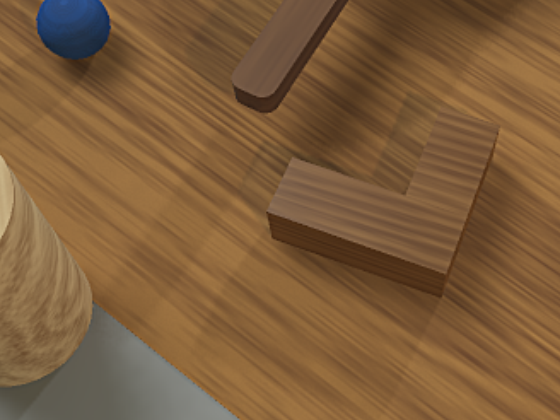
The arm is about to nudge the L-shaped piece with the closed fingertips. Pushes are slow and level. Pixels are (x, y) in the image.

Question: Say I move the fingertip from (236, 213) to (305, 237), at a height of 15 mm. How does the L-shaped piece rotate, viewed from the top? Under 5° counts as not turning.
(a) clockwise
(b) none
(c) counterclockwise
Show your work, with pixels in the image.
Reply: In the image, it goes mostly right.
The center of mass is at (399, 207).
The push's line passes below the center of mass.
Pushing right, below the center of mass, turns it counterclockwise.
Answer: c
